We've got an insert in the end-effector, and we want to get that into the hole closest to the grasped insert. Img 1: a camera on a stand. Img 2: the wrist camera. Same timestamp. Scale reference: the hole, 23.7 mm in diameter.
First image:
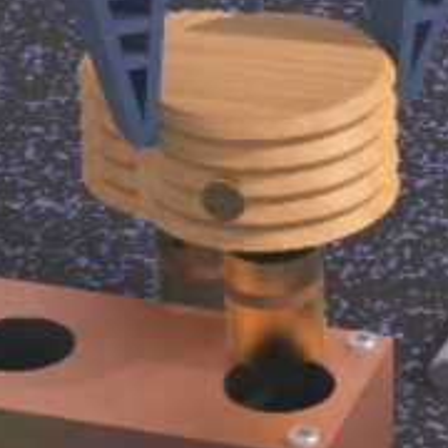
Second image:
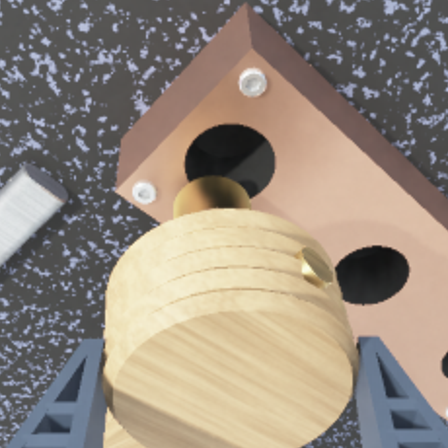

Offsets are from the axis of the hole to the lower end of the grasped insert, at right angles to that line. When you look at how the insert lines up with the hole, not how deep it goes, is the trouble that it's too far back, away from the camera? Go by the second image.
Yes

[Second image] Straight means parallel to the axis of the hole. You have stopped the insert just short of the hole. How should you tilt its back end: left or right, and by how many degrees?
Left, 3°

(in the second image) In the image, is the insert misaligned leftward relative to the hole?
Yes
